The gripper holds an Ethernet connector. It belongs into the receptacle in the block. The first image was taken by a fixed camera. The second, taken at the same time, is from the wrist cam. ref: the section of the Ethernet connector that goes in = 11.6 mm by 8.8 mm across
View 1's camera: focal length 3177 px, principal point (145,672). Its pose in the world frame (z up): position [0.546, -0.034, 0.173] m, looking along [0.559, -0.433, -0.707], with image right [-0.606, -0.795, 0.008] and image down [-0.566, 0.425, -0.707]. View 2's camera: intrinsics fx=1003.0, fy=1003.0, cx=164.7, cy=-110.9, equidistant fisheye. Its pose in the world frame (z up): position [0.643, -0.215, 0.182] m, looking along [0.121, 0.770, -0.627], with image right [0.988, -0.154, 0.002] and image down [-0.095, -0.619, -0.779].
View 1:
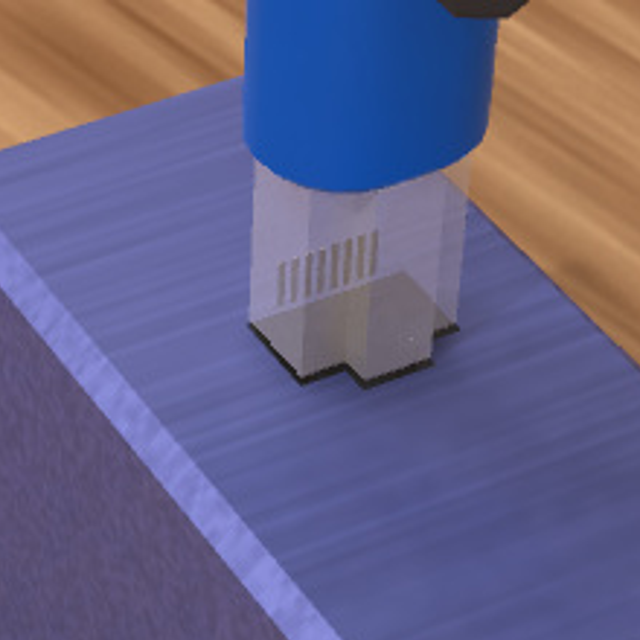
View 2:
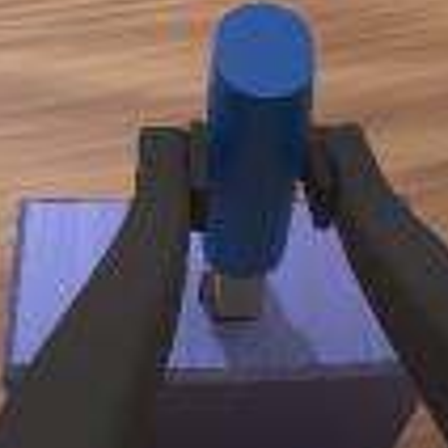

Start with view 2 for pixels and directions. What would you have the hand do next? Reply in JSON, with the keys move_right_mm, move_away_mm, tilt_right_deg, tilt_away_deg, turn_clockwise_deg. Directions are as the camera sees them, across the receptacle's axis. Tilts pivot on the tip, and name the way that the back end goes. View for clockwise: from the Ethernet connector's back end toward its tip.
{"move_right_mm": 0.0, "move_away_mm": -0.1, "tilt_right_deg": 0, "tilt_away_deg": 0, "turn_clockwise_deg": 0}
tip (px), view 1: (352,324)
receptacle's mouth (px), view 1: (353,327)
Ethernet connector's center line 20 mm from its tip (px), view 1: (369,62)
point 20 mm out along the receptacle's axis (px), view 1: (371,67)
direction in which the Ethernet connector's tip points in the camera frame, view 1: [-0.01, 0.71, 0.71]
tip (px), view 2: (236,284)
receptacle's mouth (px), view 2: (236,286)
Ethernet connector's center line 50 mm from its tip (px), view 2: (261,75)
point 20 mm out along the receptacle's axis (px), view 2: (244,217)
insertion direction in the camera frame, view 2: [0.00, 0.78, 0.63]
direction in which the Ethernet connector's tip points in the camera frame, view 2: [-0.01, 0.78, 0.63]
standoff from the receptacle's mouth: 0.3 mm
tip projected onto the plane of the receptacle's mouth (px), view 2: (235,285)
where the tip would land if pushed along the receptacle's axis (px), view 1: (351,328)
